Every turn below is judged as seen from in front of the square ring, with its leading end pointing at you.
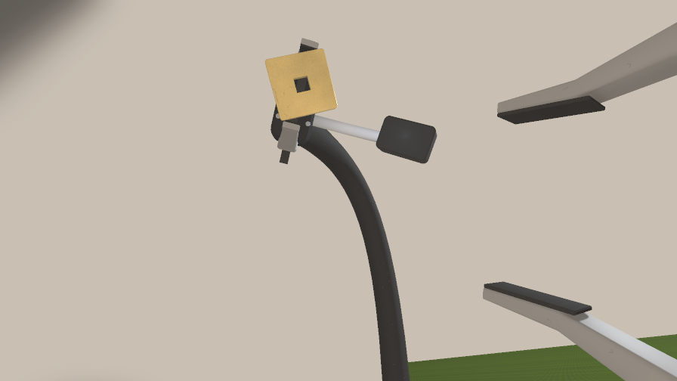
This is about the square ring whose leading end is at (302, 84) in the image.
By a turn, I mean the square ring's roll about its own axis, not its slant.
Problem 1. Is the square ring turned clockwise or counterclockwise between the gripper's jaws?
counterclockwise
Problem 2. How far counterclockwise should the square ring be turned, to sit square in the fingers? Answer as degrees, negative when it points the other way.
-28
